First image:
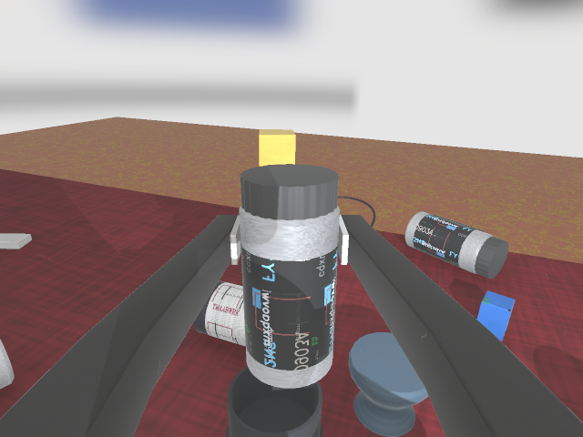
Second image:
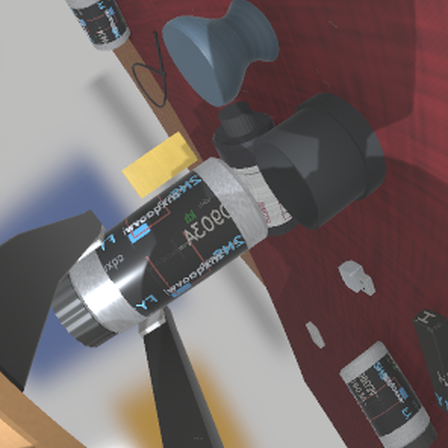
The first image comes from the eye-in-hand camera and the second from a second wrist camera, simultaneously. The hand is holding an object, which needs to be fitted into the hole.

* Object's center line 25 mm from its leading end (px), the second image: [192, 229]
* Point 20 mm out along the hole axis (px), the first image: [275, 359]
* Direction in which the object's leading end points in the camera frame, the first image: [0.00, 0.94, 0.34]
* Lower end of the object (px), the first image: [289, 359]
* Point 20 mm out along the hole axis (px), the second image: [247, 211]
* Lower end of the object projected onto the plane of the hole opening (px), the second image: [275, 171]
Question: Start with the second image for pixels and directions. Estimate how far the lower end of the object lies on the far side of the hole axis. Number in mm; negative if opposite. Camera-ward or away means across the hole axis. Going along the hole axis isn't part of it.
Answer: 1
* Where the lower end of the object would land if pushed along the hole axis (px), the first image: [288, 387]
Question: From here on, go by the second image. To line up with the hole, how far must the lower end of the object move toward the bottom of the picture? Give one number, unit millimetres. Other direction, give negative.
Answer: 7
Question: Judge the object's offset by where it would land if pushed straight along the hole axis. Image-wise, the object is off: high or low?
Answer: High
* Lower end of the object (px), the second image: [242, 194]
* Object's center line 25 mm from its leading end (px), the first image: [289, 312]
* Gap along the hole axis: 18 mm
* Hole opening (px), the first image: [275, 392]
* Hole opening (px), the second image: [285, 185]
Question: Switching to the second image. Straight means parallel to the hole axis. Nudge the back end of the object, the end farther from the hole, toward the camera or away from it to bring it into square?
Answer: Toward the camera
